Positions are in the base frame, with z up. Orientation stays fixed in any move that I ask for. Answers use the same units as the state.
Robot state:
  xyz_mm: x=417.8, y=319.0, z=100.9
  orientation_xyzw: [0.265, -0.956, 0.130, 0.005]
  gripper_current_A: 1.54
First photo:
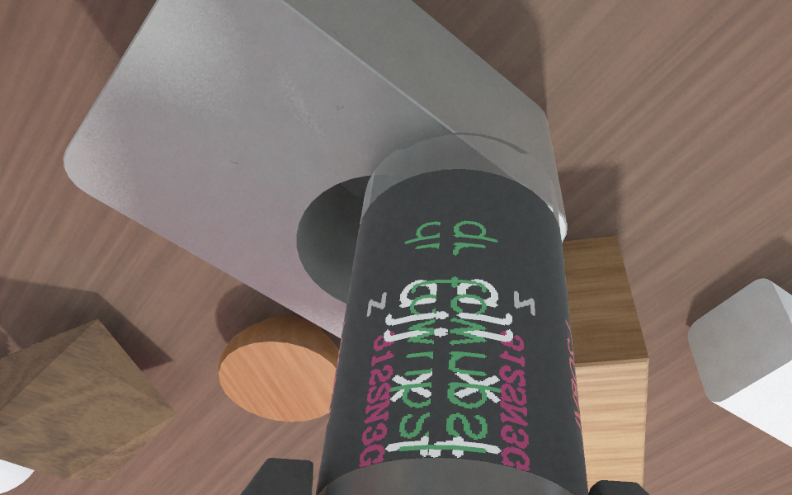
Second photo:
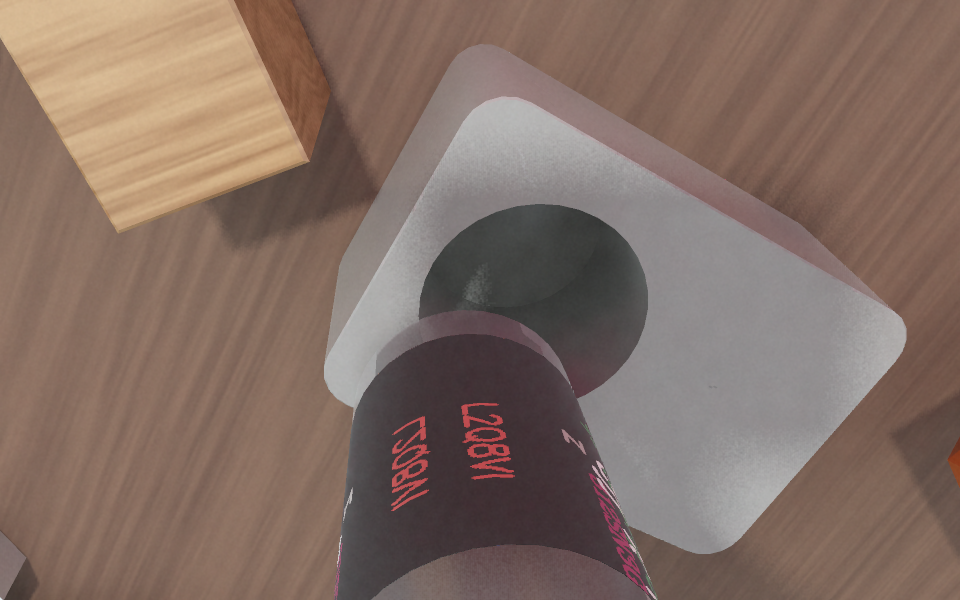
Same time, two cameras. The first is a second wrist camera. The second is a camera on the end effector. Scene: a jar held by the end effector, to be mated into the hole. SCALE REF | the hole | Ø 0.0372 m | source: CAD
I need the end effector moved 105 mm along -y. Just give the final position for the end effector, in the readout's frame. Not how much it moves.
x=417.8, y=214.0, z=100.9

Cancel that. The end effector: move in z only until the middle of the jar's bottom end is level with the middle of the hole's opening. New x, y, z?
x=417.8, y=319.0, z=99.2

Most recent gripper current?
1.54 A
